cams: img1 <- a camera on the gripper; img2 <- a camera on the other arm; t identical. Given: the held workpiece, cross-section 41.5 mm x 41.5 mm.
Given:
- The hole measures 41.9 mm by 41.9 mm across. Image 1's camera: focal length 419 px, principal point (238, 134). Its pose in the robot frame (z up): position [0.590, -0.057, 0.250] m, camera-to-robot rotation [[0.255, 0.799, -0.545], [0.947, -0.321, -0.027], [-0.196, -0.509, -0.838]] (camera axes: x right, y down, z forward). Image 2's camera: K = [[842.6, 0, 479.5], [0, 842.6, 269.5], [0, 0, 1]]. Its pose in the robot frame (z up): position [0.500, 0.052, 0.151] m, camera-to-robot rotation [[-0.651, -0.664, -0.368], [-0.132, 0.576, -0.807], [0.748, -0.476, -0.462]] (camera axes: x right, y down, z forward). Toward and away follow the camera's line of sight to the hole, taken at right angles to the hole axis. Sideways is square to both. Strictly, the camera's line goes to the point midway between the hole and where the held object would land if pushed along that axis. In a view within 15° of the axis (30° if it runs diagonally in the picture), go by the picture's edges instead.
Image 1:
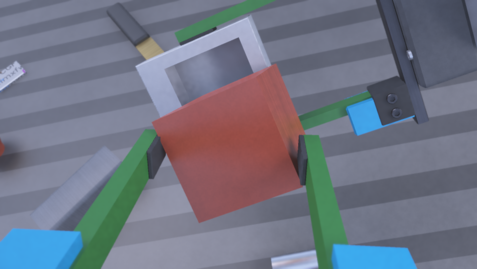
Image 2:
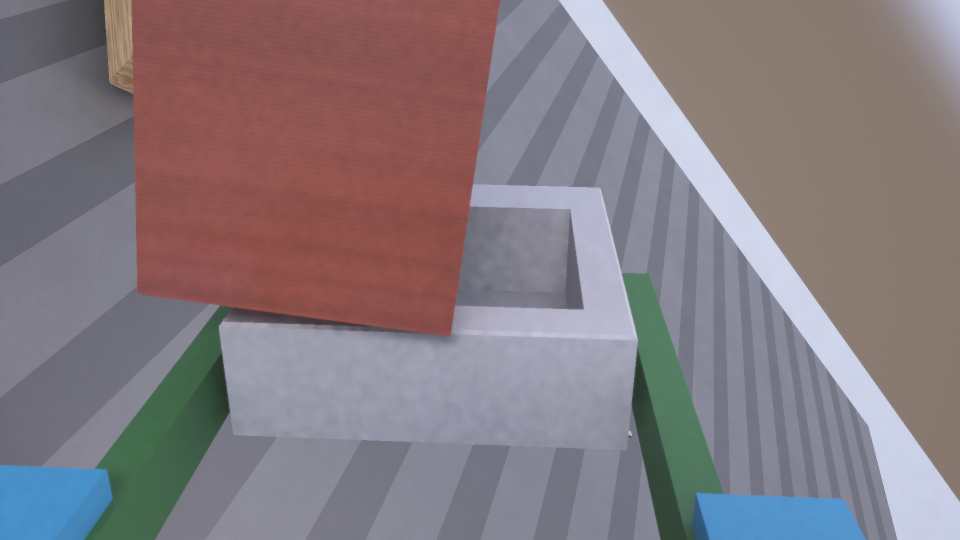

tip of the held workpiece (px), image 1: (254, 117)
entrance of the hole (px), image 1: (217, 91)
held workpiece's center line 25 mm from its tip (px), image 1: (246, 127)
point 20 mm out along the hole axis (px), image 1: (210, 101)
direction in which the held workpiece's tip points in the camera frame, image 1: [0.18, -0.23, 0.96]
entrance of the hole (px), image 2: (452, 249)
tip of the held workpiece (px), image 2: (324, 255)
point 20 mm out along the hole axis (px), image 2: (452, 134)
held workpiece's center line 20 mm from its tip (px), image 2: (334, 130)
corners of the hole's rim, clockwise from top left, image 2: (353, 203), (570, 209), (584, 309), (300, 300)
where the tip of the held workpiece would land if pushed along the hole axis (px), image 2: (326, 278)
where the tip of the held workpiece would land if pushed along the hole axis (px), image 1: (255, 115)

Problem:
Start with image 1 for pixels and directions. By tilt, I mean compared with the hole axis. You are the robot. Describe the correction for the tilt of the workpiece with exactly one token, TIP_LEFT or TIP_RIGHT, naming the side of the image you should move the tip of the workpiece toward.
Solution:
TIP_LEFT

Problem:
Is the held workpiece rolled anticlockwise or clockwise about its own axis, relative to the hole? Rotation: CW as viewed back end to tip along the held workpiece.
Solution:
anticlockwise

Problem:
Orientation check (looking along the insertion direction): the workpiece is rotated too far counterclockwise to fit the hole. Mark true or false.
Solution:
True

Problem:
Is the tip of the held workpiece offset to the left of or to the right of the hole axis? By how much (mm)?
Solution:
22.7 mm right

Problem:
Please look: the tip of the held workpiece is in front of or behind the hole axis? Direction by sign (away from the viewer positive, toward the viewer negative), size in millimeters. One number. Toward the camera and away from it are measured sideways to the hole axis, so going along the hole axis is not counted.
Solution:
3.8

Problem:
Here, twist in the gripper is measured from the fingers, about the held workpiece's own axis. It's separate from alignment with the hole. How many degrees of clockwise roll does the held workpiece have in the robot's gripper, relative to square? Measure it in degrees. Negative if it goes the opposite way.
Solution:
-25

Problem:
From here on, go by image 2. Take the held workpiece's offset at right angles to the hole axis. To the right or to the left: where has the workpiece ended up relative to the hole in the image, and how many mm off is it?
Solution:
To the left, 20.7 mm
